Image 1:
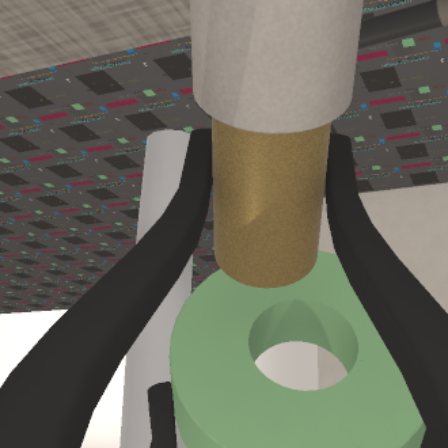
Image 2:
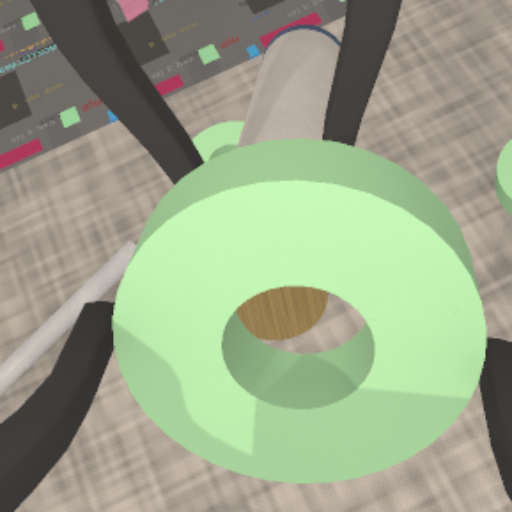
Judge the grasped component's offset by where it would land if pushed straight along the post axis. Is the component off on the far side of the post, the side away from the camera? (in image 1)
No
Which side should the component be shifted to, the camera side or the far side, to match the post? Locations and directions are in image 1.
The far side, 8.3 mm.
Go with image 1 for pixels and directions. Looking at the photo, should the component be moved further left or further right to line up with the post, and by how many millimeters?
Further left, 8.5 mm
